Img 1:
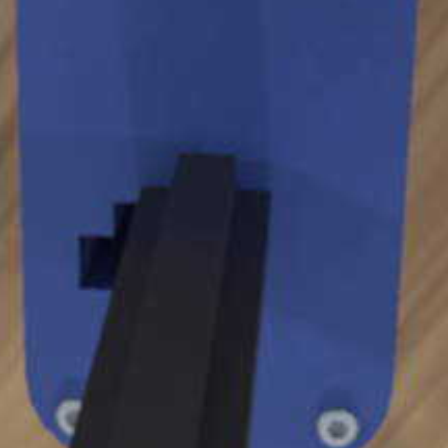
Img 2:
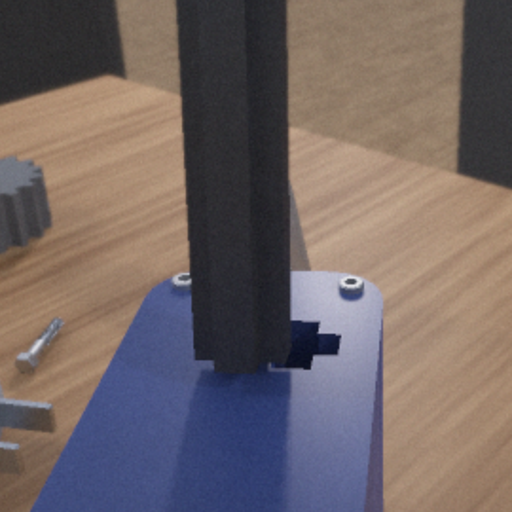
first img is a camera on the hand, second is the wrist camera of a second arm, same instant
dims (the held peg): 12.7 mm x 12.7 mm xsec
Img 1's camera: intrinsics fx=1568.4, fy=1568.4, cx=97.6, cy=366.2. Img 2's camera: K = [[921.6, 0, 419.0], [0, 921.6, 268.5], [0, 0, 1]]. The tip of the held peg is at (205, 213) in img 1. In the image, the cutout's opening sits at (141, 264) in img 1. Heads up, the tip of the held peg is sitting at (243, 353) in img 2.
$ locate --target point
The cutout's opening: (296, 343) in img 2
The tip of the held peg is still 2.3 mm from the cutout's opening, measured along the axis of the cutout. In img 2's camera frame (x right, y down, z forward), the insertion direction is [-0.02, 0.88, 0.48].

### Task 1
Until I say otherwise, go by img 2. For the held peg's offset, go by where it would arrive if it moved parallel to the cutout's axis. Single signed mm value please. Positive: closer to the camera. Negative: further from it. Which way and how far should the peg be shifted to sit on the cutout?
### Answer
-5

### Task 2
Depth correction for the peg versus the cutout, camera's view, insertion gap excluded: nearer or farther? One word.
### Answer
farther

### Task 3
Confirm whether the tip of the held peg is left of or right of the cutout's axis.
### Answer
Left

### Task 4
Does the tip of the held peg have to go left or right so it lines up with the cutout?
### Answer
Right

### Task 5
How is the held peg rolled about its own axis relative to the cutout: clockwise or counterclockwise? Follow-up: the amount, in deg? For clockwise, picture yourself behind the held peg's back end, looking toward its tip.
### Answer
Clockwise, 1 deg

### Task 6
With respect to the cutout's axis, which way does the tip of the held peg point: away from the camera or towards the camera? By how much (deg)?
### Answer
Towards, 9 deg

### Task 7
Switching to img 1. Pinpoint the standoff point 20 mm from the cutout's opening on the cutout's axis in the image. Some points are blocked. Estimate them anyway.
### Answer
(120, 330)

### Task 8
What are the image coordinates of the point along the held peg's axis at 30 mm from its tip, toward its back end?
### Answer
(178, 364)

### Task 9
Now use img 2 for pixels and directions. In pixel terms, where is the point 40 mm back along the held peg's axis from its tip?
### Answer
(234, 68)

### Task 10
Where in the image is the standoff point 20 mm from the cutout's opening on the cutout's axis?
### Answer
(289, 223)

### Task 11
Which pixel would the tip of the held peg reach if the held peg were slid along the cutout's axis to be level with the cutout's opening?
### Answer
(245, 366)

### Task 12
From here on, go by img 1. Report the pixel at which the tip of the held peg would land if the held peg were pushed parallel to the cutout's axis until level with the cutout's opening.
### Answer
(207, 207)
